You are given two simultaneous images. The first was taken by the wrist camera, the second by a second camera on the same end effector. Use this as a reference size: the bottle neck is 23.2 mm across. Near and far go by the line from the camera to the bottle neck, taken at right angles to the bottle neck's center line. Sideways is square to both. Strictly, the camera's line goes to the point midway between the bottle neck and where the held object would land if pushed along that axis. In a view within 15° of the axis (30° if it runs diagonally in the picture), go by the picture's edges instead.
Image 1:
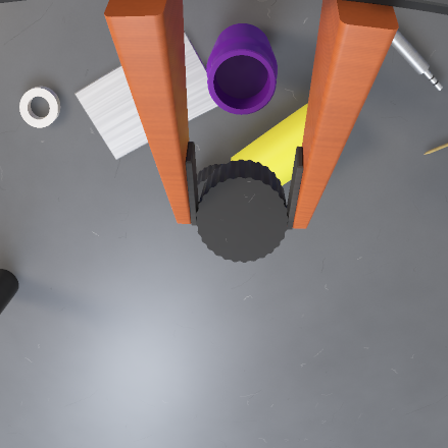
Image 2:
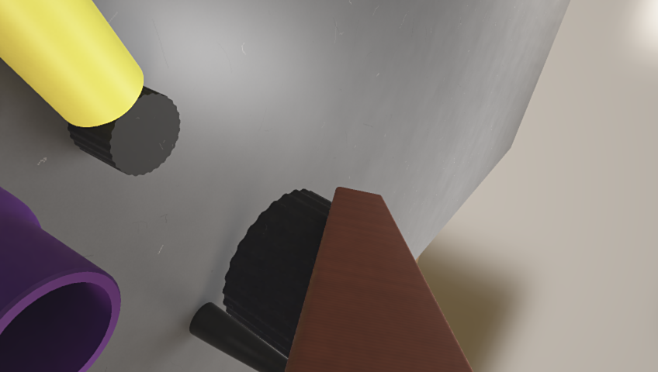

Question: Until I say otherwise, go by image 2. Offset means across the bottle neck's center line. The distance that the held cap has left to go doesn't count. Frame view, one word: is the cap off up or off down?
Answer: up
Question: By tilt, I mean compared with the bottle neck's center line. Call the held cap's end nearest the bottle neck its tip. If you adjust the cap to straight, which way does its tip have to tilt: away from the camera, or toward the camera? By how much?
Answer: Toward the camera, 2 degrees
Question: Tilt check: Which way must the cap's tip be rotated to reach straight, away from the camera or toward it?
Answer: The tip must be rotated 2° toward the camera.
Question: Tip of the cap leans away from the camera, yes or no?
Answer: Yes
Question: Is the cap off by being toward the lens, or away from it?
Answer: Away from the lens, 24 mm.
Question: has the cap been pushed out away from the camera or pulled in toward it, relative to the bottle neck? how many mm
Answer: pushed out away from the camera, 24 mm
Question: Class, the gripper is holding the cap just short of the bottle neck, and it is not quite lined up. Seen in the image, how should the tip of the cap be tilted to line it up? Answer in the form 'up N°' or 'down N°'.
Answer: down 3°
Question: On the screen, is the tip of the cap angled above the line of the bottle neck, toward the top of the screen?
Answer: Yes
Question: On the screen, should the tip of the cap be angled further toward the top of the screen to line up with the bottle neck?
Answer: No
